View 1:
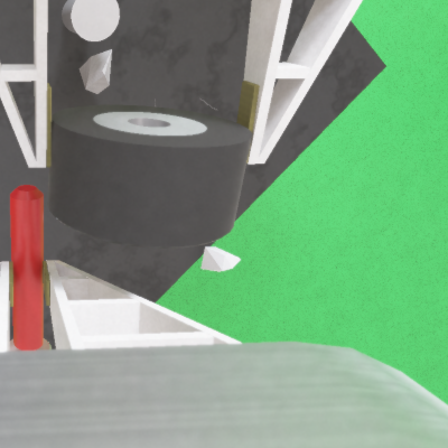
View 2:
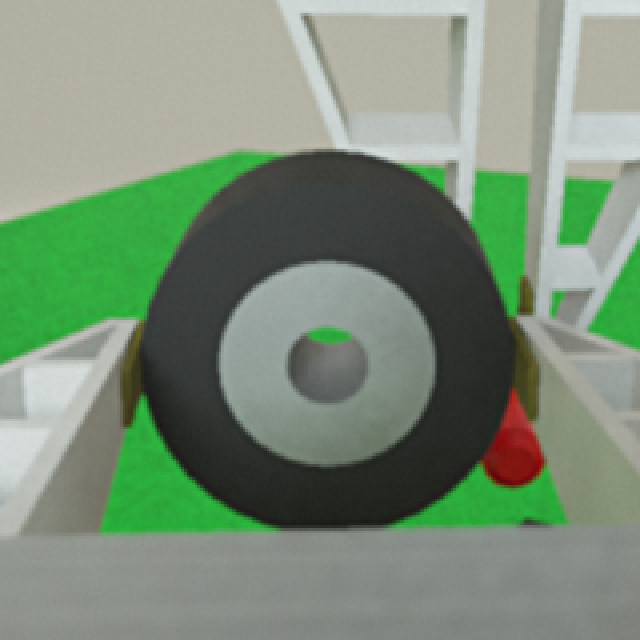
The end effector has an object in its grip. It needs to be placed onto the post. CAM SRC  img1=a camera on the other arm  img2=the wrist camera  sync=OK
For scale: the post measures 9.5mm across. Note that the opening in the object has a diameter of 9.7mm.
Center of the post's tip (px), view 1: (26, 188)
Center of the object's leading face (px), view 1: (138, 210)
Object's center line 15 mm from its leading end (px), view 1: (145, 150)
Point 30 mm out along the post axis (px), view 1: (25, 79)
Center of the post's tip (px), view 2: (516, 464)
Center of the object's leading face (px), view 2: (331, 309)
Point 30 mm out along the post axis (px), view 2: (559, 572)
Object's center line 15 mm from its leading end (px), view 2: (328, 347)
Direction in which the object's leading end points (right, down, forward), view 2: [0.00, -0.25, 0.97]
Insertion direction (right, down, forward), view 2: [-0.05, -0.24, 0.97]
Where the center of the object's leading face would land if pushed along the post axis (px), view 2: (330, 305)
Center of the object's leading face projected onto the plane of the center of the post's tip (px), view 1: (137, 218)
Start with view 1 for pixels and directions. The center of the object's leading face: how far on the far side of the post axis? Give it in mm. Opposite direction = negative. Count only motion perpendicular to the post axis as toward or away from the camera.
-20.2
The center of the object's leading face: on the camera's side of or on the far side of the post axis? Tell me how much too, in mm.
20.2 mm to the camera's side
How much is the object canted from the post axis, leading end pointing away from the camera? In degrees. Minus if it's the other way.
-1
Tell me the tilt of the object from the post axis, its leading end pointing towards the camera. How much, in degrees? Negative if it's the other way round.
+1
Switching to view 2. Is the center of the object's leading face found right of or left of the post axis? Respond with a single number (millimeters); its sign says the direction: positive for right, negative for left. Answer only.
-18.9
